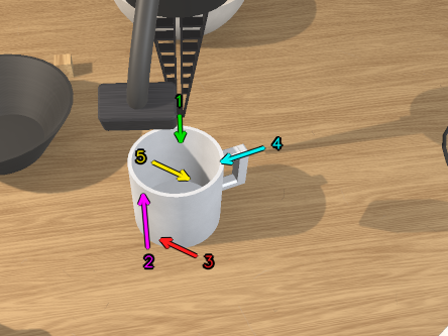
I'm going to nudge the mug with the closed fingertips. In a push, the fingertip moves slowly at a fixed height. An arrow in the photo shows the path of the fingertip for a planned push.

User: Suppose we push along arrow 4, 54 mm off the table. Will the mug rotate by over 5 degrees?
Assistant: No
